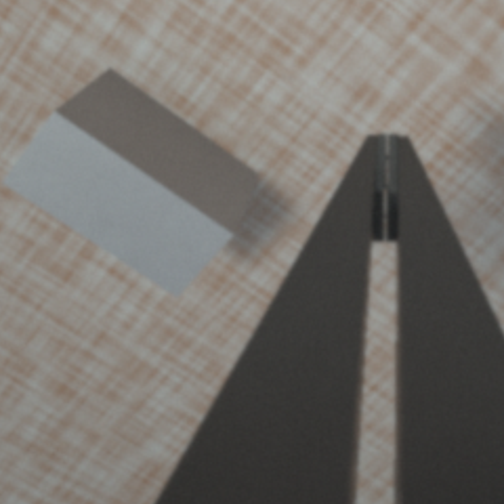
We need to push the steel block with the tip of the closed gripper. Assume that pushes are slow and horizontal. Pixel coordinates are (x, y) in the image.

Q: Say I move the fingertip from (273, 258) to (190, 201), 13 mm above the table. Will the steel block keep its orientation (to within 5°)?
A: Yes
